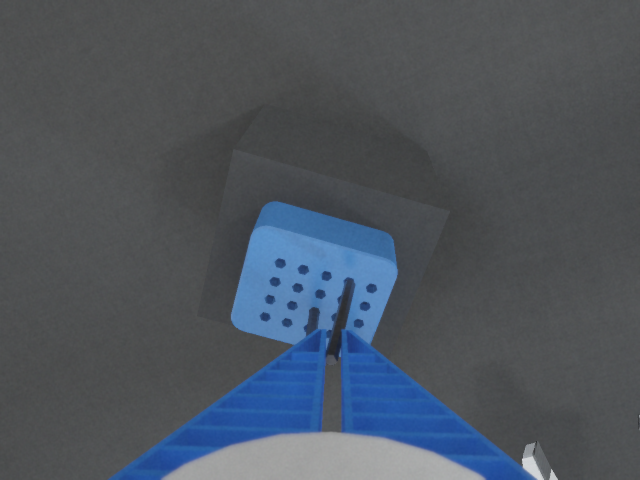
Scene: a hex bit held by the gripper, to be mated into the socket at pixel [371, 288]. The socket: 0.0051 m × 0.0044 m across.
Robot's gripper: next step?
Swing the hex bit's rear end 6° to the right, pivoting on its leading end. Roll it 15° clockwise, as seen from its rear end. Shift the hex bit 0.009 m to the right and 0.007 m away from the viewer. Then push it straight in.
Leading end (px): (350, 283)
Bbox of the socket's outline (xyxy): [365, 283, 377, 293]
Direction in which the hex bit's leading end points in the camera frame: [0.16, -0.39, 0.90]
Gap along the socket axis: 0.009 m
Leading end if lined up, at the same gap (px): (372, 299)
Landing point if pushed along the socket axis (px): (350, 273)
